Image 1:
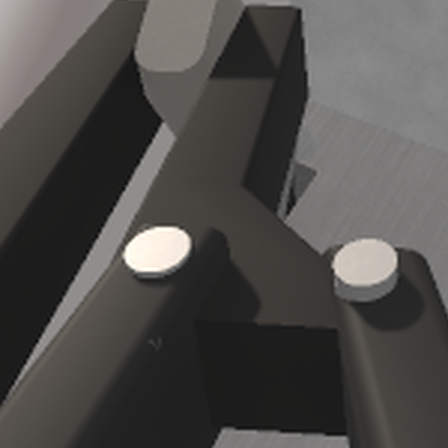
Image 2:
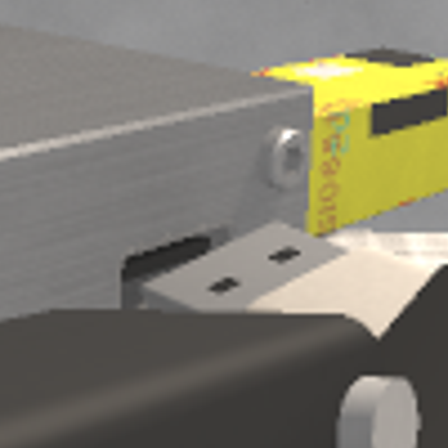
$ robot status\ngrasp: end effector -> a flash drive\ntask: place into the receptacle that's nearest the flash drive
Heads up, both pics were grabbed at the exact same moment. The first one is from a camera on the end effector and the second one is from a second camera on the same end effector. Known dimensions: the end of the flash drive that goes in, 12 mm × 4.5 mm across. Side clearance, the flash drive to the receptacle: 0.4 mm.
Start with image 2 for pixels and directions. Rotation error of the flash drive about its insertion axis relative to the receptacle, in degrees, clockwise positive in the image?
-18.0
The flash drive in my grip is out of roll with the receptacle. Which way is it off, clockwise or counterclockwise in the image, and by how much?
Counterclockwise, by 18.0°.
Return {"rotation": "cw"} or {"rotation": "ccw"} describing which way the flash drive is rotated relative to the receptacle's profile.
{"rotation": "ccw"}
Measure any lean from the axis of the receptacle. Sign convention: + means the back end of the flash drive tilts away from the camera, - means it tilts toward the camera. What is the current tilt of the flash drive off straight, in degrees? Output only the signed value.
-18.8
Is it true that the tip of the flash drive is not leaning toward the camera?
Yes
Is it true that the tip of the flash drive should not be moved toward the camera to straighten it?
No
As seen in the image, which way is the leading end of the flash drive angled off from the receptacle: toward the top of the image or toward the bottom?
top
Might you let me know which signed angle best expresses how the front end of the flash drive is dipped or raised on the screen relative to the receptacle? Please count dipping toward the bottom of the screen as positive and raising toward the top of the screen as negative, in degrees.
-7.1°
